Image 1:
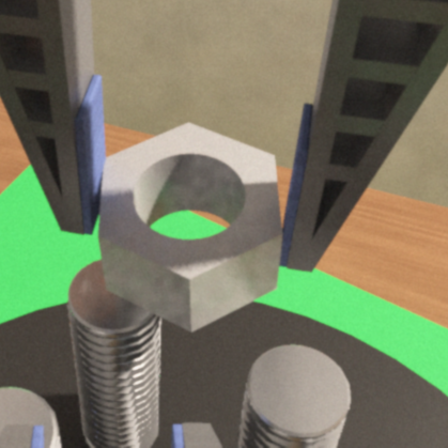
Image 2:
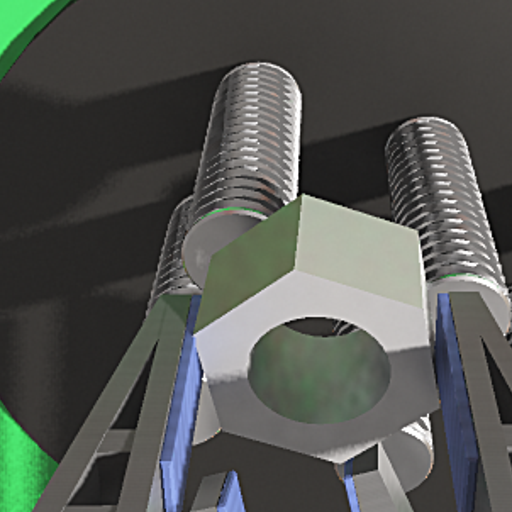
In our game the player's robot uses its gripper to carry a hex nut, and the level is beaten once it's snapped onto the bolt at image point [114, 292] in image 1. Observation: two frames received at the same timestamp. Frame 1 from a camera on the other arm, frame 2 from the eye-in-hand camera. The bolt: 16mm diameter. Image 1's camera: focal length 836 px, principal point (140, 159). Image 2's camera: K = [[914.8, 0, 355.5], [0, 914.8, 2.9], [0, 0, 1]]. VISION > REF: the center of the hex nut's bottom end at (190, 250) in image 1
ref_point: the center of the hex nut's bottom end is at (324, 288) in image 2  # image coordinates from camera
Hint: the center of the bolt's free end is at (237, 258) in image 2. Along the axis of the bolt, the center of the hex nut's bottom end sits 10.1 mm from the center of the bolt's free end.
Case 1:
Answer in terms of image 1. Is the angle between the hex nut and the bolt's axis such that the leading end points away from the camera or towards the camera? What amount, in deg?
2° away
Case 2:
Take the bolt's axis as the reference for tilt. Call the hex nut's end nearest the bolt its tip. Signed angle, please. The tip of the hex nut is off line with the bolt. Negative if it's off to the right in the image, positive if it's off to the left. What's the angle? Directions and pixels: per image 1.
-3°
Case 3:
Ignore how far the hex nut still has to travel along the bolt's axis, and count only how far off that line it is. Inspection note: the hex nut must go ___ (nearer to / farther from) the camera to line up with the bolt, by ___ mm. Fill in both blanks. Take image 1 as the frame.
Nearer to, 0.7 mm
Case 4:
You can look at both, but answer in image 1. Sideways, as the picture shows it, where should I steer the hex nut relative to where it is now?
Further left
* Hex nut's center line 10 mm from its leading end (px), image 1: (189, 210)
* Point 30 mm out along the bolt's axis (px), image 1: (107, 165)
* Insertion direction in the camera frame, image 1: [0.01, 0.70, 0.71]
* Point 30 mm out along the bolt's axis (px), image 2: (212, 437)
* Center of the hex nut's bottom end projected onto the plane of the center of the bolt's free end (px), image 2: (324, 238)
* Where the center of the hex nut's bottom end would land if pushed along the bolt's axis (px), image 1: (188, 288)
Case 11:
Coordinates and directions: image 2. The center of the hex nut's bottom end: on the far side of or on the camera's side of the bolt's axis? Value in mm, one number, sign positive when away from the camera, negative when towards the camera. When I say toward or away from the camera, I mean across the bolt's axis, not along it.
-4.0
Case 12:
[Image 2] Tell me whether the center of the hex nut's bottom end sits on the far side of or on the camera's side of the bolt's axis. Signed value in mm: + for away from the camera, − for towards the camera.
-4.0
